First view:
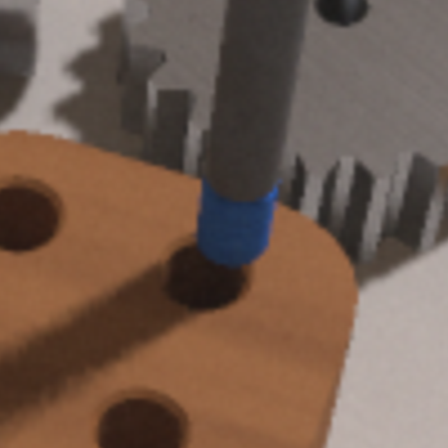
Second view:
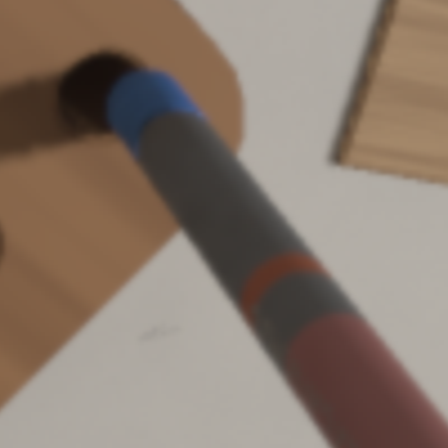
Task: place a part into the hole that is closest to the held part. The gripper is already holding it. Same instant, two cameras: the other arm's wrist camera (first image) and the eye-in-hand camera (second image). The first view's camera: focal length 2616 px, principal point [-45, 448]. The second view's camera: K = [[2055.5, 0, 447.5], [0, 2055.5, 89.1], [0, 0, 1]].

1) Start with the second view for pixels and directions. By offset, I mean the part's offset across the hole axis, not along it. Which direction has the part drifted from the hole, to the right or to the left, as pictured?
It has drifted to the right.
